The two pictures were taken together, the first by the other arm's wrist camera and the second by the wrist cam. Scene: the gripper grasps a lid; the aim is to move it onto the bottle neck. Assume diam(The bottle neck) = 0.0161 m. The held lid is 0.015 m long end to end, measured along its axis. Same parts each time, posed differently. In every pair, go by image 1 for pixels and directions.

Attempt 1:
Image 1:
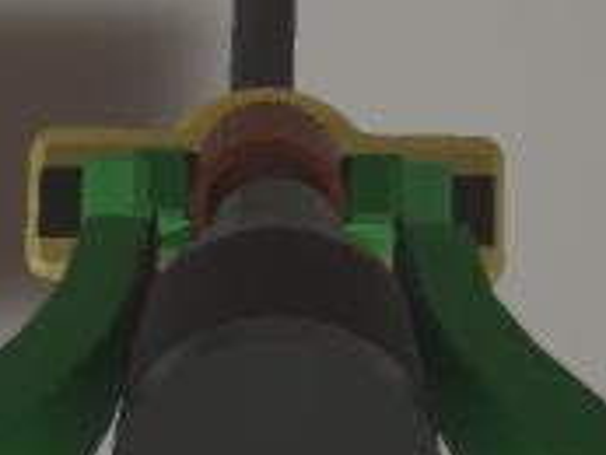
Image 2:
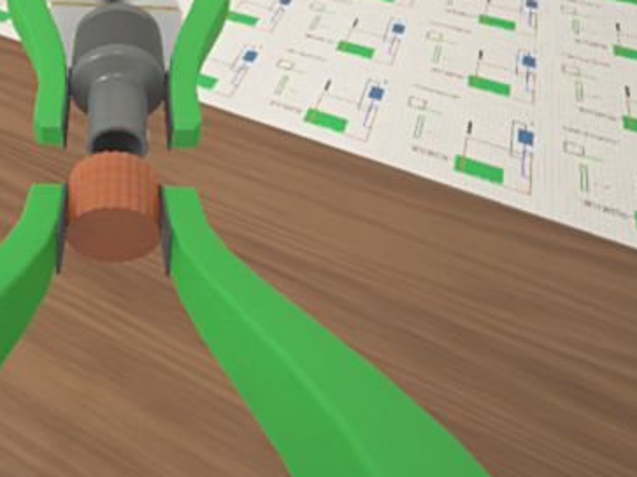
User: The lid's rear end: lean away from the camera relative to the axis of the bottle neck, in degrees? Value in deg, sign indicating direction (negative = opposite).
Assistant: 0
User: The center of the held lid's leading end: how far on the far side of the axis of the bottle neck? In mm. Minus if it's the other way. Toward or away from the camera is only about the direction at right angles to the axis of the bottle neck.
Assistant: 2.4
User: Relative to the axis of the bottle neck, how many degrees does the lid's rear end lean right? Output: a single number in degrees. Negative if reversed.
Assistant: 0

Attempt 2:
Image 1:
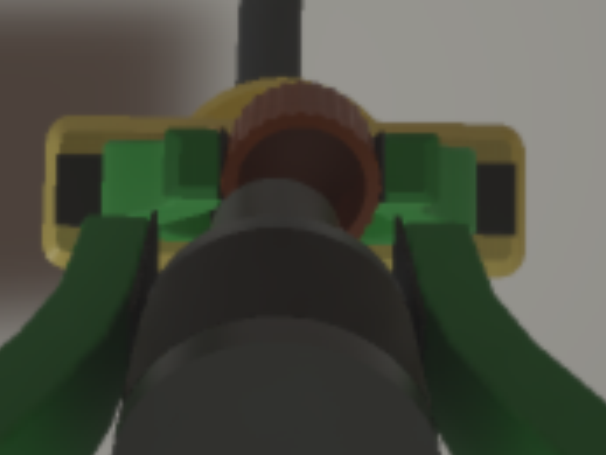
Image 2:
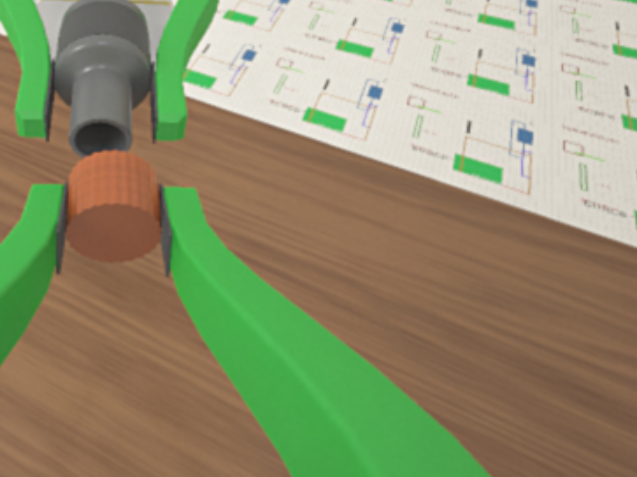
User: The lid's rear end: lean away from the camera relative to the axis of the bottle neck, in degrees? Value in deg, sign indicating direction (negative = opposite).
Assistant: 3
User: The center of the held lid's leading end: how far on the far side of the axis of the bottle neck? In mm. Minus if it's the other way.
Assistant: -1.3
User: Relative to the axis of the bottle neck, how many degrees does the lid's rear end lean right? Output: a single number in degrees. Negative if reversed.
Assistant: 1

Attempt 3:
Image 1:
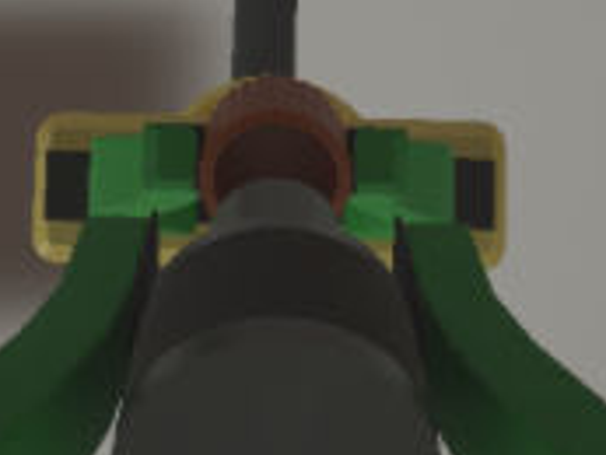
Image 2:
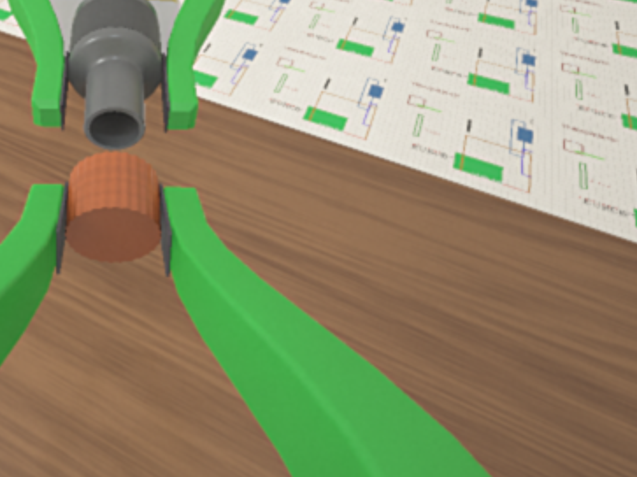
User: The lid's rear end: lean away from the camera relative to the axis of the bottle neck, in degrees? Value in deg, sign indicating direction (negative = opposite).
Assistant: 0
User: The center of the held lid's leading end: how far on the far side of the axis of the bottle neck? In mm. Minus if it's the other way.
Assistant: 0.0
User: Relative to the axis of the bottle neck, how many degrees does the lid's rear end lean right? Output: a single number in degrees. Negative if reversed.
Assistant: 0

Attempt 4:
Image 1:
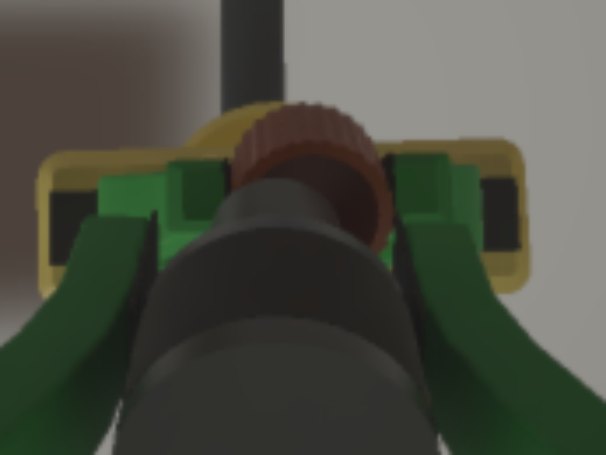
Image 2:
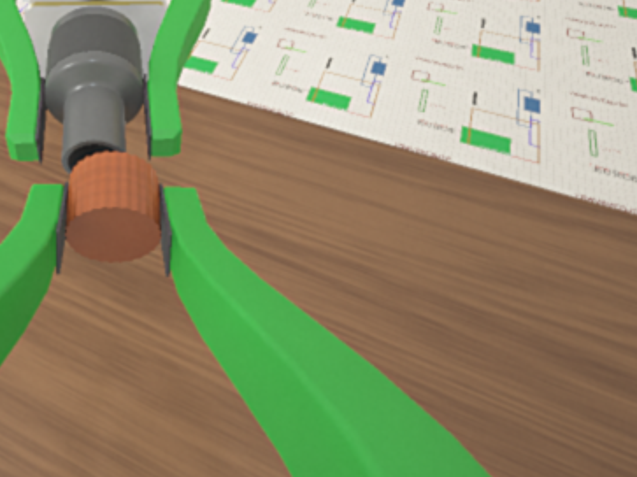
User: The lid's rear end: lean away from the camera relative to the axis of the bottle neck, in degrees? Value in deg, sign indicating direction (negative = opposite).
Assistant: 1
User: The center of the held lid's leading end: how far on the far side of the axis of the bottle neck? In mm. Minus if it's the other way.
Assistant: 0.3
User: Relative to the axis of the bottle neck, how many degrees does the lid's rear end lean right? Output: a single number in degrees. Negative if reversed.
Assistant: -2

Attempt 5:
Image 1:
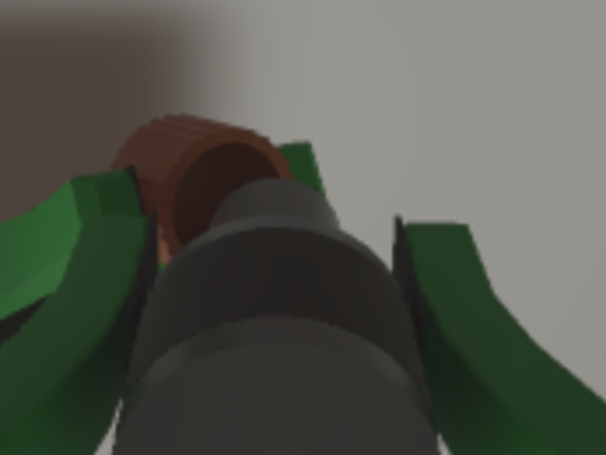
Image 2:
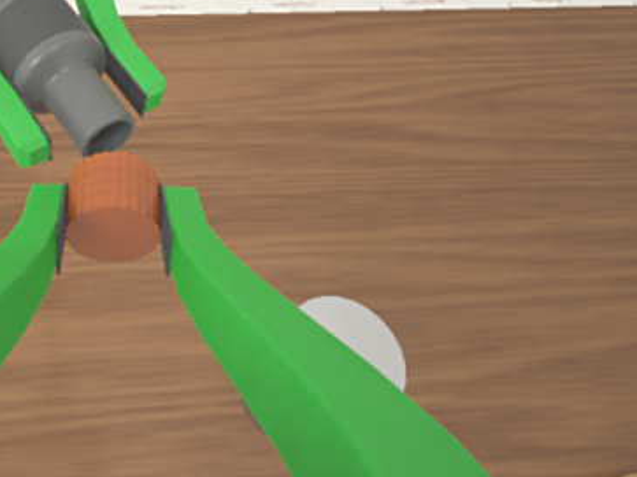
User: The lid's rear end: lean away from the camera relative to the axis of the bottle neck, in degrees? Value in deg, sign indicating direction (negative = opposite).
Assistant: 13
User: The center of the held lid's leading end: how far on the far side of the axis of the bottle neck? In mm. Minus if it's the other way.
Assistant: 1.2
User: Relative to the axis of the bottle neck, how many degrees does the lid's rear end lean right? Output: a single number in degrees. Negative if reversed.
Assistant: -33

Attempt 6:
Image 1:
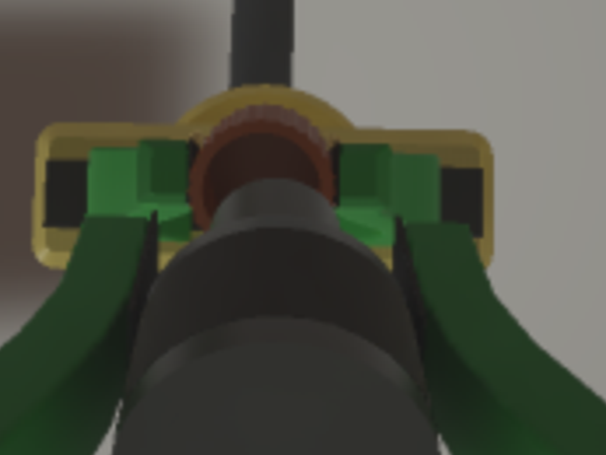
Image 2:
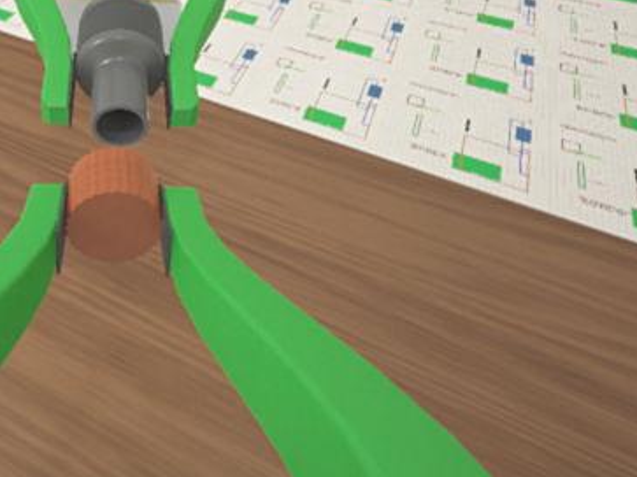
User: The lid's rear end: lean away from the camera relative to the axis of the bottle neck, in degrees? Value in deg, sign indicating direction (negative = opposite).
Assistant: 11
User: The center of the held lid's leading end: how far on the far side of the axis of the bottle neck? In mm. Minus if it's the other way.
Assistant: 4.0
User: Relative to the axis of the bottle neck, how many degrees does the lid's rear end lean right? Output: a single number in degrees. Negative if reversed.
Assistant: 2
